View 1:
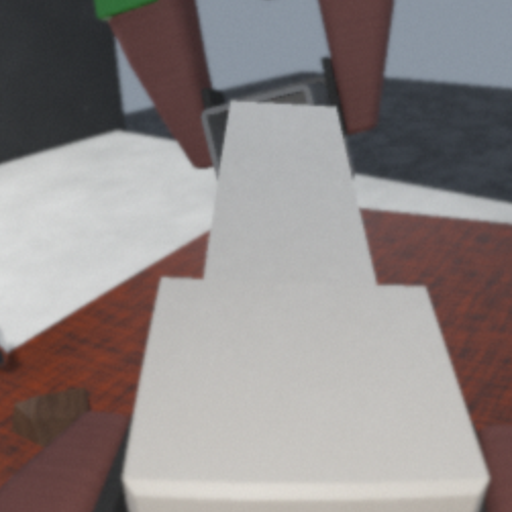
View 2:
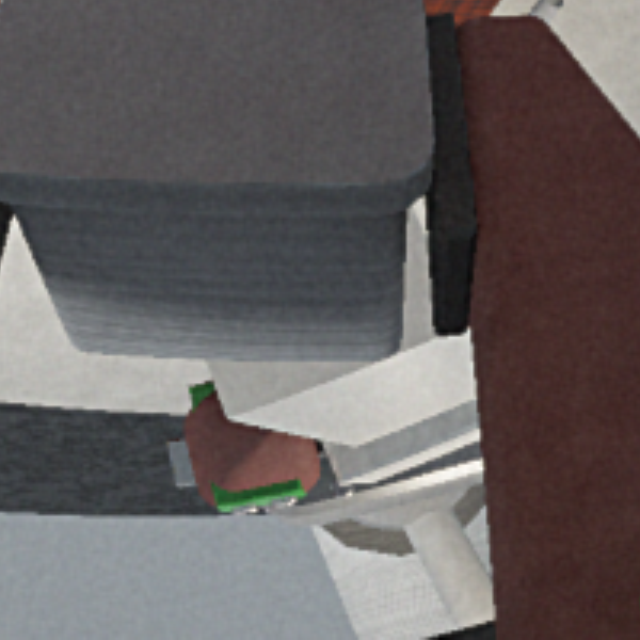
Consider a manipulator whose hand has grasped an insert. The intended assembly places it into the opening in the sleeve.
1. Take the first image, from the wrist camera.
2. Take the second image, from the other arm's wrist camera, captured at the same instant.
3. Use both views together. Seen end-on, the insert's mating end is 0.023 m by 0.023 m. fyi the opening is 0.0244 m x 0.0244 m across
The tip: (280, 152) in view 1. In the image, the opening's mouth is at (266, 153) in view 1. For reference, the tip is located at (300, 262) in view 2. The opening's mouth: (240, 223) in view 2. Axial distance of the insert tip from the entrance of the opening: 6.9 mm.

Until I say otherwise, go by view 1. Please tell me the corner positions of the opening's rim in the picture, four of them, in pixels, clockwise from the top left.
(206, 115), (304, 90), (329, 192), (231, 214)
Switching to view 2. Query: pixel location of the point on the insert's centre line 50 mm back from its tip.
(374, 331)
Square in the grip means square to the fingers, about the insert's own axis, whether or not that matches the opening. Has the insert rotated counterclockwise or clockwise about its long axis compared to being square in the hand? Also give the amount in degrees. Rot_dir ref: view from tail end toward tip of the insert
Clockwise, 6.9 degrees
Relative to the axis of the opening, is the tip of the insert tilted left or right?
Left
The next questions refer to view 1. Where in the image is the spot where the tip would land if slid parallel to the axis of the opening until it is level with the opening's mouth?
(286, 149)
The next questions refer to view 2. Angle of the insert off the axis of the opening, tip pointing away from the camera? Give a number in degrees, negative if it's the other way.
-18.3
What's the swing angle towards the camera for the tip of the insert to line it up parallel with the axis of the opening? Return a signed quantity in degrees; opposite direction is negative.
-18.3
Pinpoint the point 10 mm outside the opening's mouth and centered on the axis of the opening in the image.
(249, 279)
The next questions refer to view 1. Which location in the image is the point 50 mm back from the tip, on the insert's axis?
(283, 274)
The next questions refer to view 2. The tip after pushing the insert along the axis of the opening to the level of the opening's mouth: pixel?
(296, 223)
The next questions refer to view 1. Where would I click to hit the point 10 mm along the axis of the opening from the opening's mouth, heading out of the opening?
(256, 158)
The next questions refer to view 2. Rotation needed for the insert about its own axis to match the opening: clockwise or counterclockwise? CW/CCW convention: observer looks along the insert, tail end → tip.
Counterclockwise
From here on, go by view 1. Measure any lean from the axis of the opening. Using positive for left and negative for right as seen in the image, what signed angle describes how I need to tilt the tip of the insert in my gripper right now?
-12.1°
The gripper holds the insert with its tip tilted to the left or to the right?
The tip is tilted to the left.
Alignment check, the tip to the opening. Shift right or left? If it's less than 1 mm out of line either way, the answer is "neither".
Left
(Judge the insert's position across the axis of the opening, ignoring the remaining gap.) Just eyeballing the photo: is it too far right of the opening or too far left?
It's too far right.
